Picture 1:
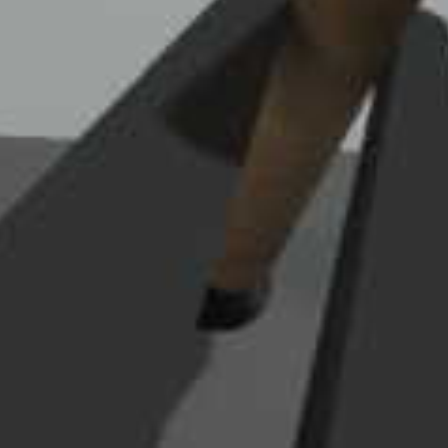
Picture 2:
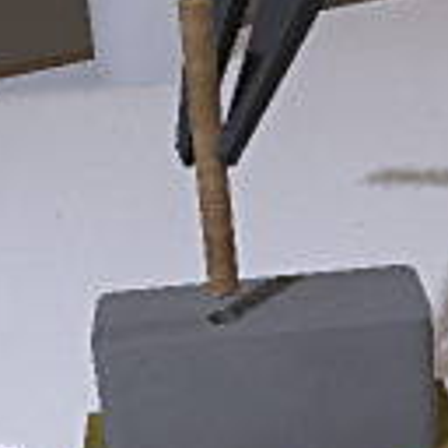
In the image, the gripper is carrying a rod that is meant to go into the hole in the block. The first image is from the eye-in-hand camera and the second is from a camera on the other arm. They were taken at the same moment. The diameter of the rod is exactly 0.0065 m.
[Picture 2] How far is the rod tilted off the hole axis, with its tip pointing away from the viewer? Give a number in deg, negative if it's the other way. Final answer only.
-1
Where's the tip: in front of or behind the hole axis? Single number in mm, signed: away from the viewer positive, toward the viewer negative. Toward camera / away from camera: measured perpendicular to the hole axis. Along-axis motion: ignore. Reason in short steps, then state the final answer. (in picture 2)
Picture 2: tip at (224,292), hole at (226,316)
Picture 1: tip at (229,251), hole at (216,278)
Let g be the gap along the axis, d the offset away from picture 2's camera, and s the offset to the right in picture 2
s ≈ 0.1 mm
In picture 2 it looks 5.1 mm out along the axis: 0.92 g + 0.39 d = 5.1
In picture 1 it looks 2.1 mm out along the axis: 0.42 g - 0.81 d - 0.41 s = 2.1
Solving: g = 5.5 mm, d = 0.2 mm
=> 0.2
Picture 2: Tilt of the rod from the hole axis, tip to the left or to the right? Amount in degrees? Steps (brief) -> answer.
Tip at (224,292)
50 mm back along its center line: (199,56)
If it were straight, that would be at (201,56)
The difference has a component of 1.3 px to the left
At about 5.05 px/mm, that's 1.3 / 5.05 = 0.3 mm
Its top leans asin(0.3 / 50) = 0° that way
=> 0 degrees
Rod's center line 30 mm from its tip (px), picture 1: (328,55)
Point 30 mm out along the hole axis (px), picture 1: (306,89)
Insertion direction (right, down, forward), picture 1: [-0.31, 0.47, 0.82]
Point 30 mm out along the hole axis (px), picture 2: (213,181)
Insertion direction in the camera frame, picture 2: [0.08, 0.90, 0.44]
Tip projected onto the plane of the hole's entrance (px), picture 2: (227,316)
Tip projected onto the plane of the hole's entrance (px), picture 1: (215,281)
